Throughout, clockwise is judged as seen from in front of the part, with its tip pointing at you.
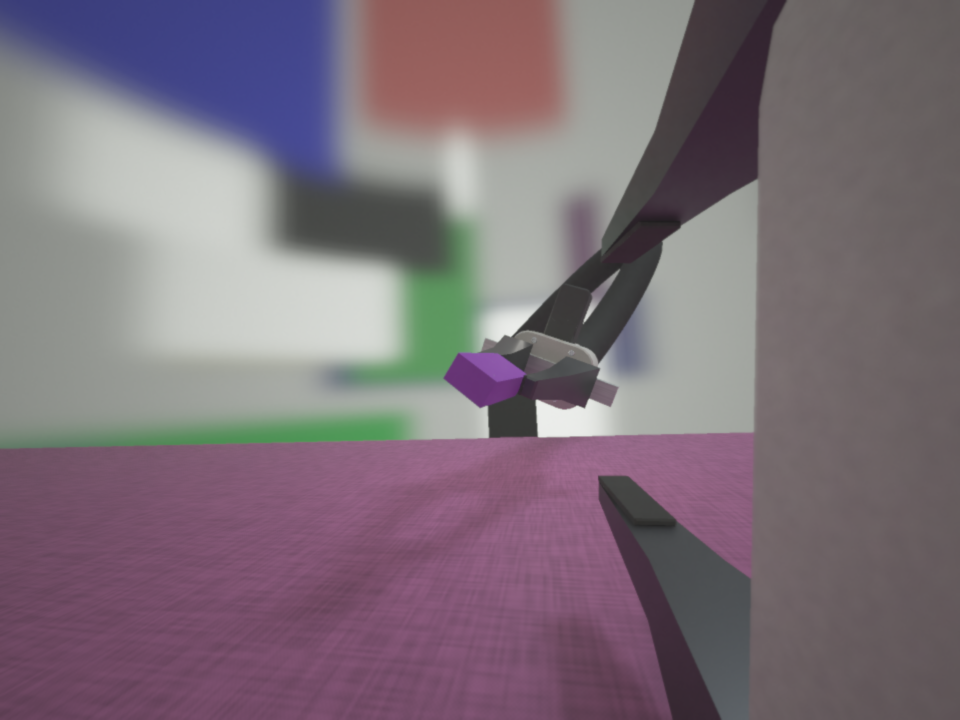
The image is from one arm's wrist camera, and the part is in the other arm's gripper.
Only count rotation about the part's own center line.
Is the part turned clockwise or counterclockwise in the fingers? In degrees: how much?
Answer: Clockwise, 14.5 degrees

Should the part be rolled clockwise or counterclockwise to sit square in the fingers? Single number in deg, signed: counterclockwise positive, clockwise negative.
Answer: 14.5
